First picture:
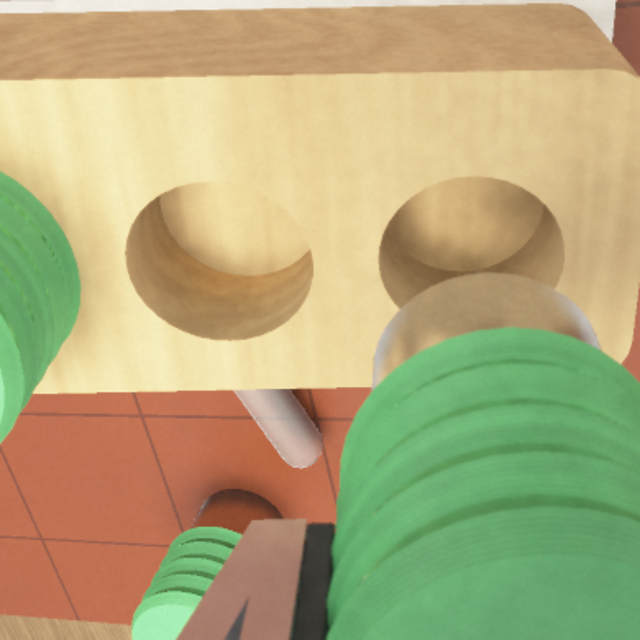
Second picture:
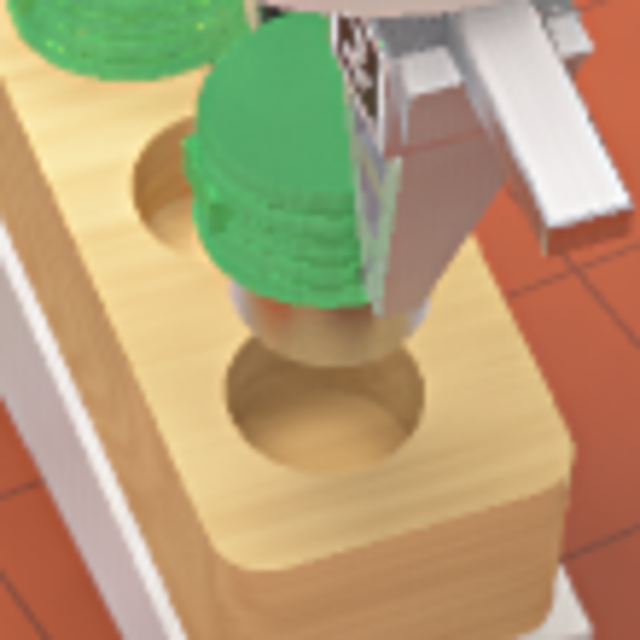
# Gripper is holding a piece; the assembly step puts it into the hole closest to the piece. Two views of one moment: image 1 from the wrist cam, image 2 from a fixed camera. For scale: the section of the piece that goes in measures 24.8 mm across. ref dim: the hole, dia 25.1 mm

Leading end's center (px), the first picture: (485, 363)
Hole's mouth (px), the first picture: (471, 260)
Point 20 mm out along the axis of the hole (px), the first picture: (485, 355)
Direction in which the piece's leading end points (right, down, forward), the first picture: [-0.01, -0.43, 0.90]
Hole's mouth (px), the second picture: (324, 392)
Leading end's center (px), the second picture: (330, 288)
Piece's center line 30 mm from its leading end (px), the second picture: (339, 135)
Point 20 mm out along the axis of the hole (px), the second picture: (330, 296)
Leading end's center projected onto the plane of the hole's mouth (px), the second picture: (325, 391)
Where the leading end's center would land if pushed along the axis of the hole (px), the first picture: (470, 259)
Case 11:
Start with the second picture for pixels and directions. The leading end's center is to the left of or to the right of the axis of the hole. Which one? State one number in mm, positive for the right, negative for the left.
0.0
